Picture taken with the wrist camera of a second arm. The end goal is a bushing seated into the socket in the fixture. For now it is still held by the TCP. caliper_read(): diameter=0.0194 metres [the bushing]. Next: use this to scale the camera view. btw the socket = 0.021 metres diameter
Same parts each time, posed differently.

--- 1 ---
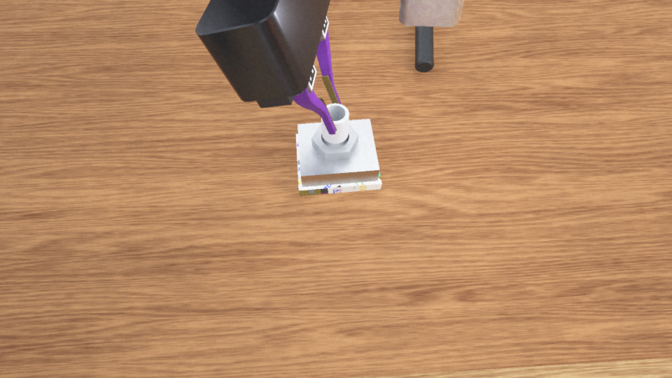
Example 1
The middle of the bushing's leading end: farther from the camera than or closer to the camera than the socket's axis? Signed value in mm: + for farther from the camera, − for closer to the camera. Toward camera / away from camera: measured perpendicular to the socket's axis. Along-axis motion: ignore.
0
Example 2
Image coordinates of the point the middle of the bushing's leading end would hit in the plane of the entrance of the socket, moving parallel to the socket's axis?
(335, 136)
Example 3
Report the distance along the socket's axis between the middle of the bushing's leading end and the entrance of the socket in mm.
3 mm

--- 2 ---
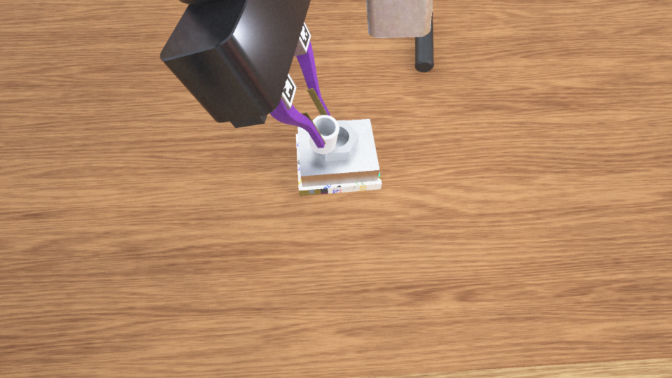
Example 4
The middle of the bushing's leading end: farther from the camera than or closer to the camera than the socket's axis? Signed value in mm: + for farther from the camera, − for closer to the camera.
-7
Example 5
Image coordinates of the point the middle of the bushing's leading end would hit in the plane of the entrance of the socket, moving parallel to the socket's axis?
(322, 144)
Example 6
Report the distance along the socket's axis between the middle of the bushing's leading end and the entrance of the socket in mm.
2 mm

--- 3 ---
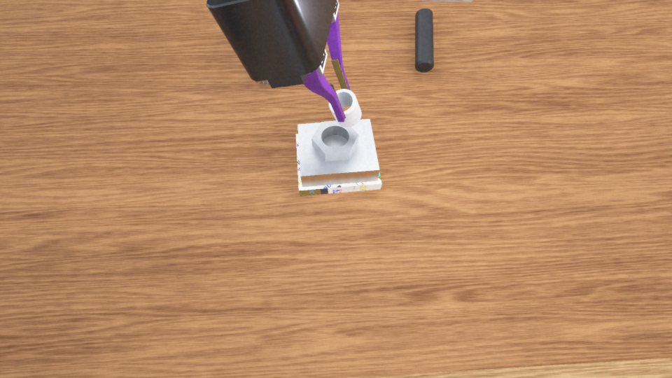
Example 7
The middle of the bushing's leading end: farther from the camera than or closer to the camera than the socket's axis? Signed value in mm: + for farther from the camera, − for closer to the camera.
9
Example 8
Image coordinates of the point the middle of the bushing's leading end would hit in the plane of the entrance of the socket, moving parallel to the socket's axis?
(347, 127)
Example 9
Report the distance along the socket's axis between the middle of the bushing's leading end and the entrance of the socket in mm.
13 mm

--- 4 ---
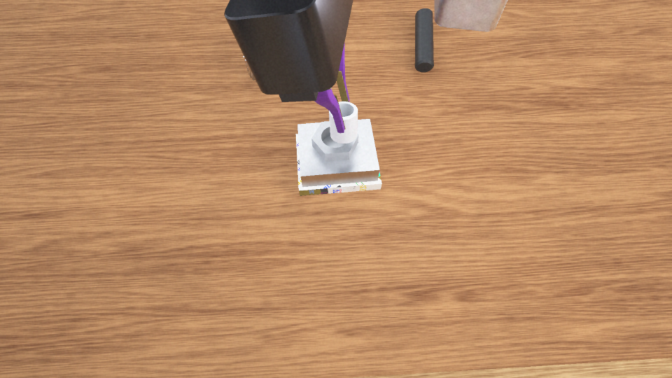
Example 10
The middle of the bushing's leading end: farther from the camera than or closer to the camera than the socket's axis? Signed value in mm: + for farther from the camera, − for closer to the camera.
-6
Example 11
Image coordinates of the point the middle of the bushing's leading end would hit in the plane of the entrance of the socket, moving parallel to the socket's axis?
(343, 143)
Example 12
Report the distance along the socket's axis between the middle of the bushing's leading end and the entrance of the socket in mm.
10 mm

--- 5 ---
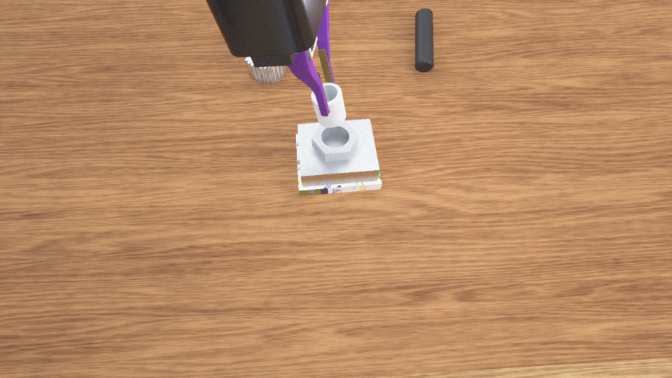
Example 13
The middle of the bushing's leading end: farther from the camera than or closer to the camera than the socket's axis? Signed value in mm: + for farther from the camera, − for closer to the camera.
-6
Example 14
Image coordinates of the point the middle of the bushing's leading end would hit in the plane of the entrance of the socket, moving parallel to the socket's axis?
(332, 142)
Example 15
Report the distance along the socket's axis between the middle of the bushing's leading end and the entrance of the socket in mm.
28 mm

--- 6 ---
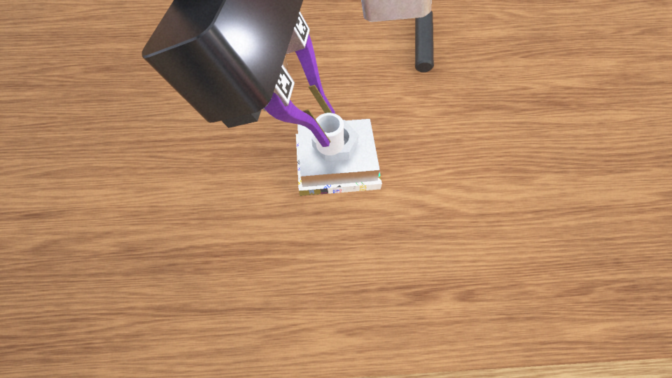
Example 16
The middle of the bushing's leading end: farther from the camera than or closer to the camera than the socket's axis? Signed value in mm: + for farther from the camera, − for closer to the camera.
-16
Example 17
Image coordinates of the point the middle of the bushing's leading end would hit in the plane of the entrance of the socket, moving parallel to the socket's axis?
(330, 154)
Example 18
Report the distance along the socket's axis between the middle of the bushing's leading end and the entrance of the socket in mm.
12 mm

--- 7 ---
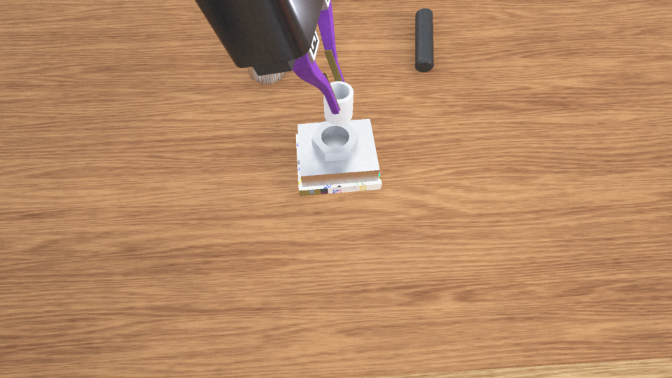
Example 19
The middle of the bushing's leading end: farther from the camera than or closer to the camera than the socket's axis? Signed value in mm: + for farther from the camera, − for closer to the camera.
0
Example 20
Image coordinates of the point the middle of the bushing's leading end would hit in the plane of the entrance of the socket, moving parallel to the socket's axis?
(338, 136)
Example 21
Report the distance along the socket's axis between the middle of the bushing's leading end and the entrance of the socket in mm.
24 mm

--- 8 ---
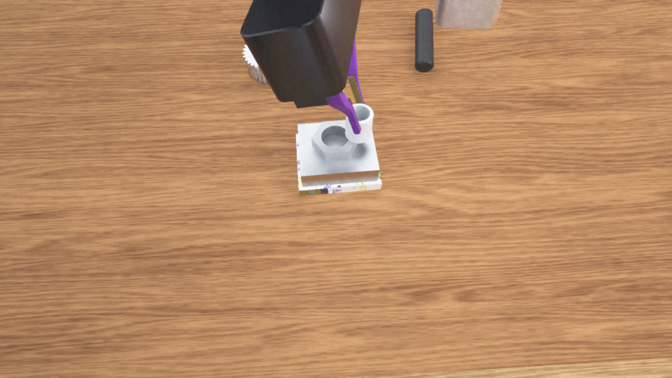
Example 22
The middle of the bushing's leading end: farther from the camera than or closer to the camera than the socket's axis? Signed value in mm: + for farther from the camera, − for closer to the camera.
3
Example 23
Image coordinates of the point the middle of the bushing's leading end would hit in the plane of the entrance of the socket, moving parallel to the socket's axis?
(358, 133)
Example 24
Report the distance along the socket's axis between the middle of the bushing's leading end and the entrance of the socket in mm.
1 mm
